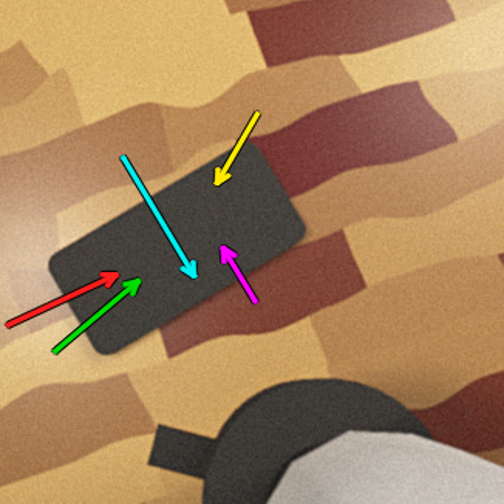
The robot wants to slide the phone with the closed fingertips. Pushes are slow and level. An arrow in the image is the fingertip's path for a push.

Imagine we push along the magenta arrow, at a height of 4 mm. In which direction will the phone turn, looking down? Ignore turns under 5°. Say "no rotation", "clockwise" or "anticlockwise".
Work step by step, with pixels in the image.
The push goes from (255, 301) to (223, 247).
In the image, it goes mostly up.
The center of mass is at (177, 247).
The push's line passes right of the center of mass.
Pushing up, right of the center of mass, turns it counterclockwise.
Answer: anticlockwise
